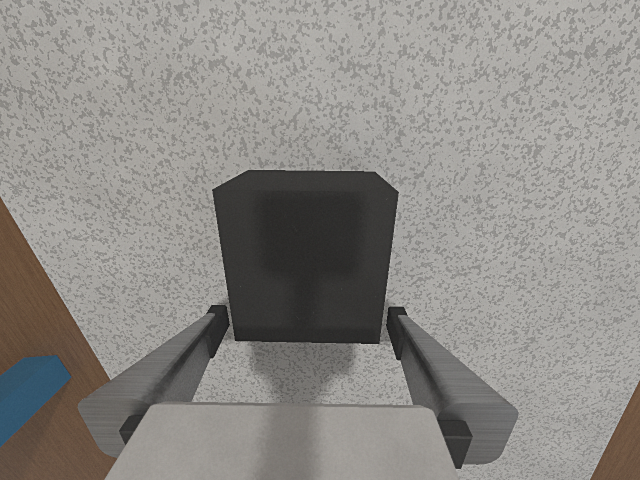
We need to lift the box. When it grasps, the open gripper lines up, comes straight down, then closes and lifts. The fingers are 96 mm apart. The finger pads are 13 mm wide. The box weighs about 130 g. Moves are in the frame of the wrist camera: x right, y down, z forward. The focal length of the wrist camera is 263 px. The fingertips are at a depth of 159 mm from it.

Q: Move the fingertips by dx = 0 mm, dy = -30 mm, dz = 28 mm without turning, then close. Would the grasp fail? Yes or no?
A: No
